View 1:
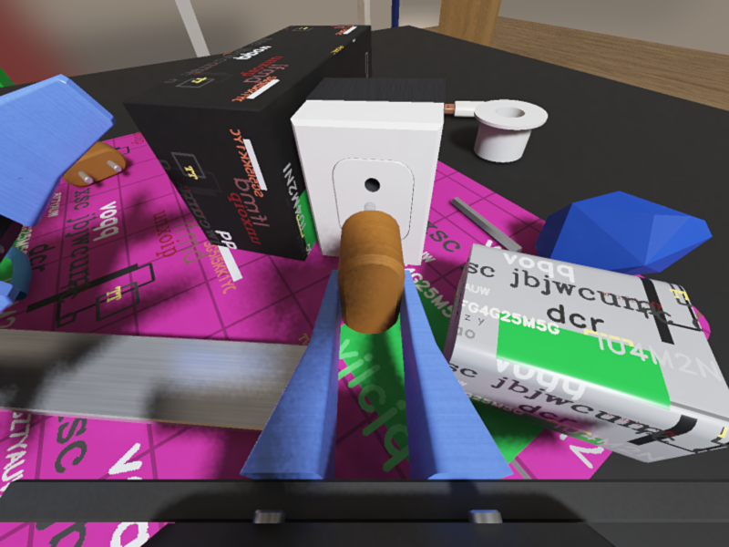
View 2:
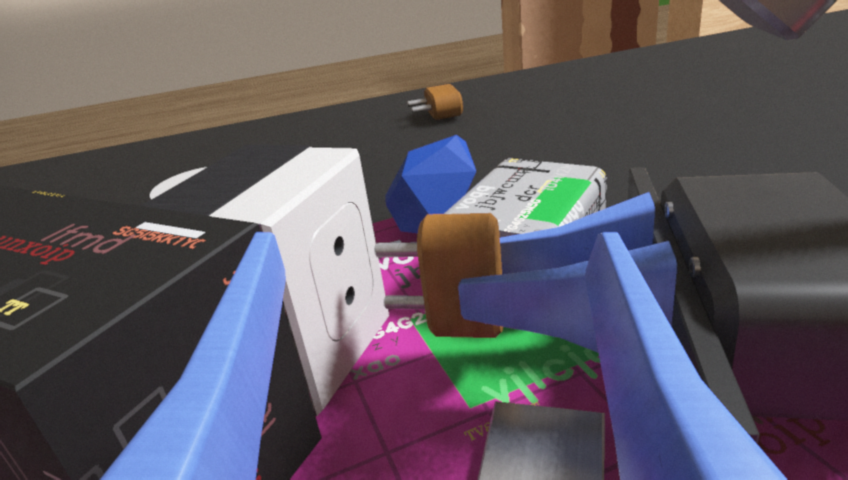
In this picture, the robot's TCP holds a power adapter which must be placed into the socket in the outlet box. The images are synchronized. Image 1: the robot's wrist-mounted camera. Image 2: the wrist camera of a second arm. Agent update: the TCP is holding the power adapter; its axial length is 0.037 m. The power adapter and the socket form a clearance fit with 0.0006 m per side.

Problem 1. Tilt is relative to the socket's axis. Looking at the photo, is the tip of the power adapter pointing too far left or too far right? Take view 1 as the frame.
It's pointing too far left.
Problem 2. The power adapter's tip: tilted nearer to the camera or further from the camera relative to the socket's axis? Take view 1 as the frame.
Further
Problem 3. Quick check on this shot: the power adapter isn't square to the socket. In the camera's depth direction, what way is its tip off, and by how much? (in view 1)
Away from the camera, 3°
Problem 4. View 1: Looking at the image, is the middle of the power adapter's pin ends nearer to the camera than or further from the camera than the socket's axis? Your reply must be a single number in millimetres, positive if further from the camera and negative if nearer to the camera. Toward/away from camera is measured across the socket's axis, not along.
1
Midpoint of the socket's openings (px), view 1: [372, 205]
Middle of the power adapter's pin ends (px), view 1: [369, 226]
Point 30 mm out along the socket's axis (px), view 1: [358, 256]
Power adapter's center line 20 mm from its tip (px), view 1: [370, 263]
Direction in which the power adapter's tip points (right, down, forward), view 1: [0.00, -0.75, 0.66]
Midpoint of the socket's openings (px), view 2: [344, 271]
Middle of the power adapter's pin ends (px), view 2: [380, 277]
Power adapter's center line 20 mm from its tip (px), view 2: [442, 276]
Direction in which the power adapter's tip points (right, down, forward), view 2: [-0.97, 0.02, 0.22]
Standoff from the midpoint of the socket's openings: 12 mm
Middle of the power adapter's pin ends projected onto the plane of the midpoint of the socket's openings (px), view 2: [346, 272]
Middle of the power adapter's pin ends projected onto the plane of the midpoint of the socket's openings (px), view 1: [374, 207]
